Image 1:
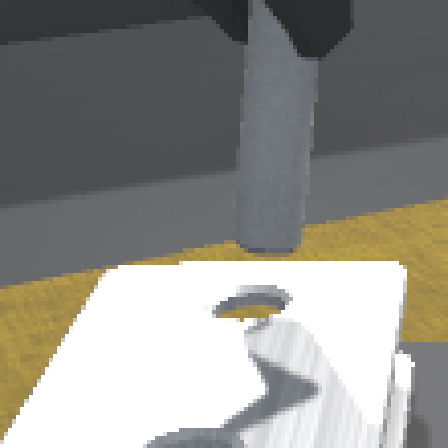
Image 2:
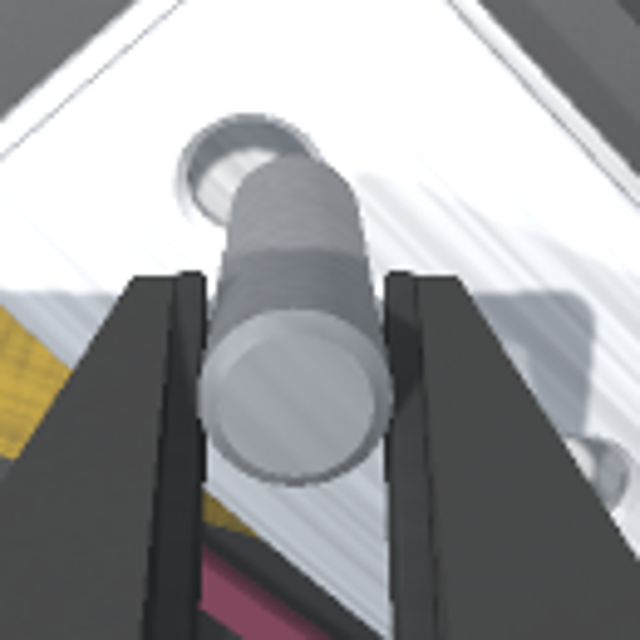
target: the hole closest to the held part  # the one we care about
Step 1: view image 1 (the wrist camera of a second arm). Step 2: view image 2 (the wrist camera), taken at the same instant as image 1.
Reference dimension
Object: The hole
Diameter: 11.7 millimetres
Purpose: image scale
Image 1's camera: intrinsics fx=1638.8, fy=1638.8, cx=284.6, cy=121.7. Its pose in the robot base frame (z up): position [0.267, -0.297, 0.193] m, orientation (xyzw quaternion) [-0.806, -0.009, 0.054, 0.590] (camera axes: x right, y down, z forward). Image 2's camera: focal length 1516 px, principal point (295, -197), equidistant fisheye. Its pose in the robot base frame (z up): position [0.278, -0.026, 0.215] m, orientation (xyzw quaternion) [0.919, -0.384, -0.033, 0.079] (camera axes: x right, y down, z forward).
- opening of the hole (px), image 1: (248, 301)
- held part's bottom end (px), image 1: (266, 248)
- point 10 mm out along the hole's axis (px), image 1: (243, 242)
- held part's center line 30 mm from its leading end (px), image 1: (282, 54)
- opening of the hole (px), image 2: (251, 184)
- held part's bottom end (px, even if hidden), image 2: (294, 215)
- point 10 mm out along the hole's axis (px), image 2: (248, 233)
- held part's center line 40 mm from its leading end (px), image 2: (295, 376)
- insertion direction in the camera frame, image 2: [0.00, -0.17, 0.99]
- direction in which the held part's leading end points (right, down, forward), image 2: [0.00, 0.03, 1.00]
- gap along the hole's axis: 9.6 mm
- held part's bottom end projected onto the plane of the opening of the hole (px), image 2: (294, 169)
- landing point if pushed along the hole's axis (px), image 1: (271, 305)
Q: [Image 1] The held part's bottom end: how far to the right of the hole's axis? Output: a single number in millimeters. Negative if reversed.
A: 3.5
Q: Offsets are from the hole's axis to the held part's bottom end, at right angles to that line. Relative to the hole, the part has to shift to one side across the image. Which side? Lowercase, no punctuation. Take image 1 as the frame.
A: left
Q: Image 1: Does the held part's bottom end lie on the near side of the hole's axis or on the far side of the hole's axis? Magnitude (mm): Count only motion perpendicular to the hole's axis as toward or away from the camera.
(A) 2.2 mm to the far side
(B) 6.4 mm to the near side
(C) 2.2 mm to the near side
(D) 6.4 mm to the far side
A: C
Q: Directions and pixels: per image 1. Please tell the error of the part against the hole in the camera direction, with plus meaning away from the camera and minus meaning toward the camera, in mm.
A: -2.2 mm
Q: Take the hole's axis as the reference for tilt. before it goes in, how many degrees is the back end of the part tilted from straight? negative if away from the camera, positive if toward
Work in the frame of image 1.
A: -7°
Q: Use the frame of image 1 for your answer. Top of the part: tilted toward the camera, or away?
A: Away
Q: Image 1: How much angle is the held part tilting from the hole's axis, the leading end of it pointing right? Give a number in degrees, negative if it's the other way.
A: -9
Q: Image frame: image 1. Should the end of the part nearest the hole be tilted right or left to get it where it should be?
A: right
